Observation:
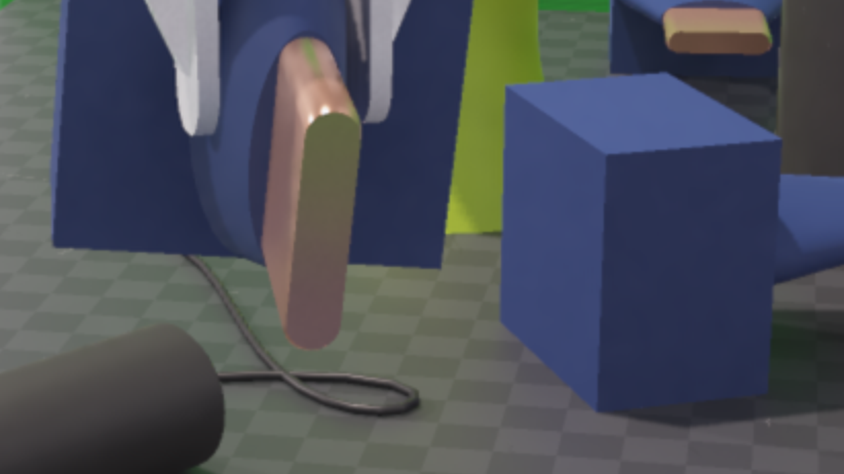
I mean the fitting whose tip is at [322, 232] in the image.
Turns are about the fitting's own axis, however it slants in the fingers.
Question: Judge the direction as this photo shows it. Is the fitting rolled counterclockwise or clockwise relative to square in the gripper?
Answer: clockwise
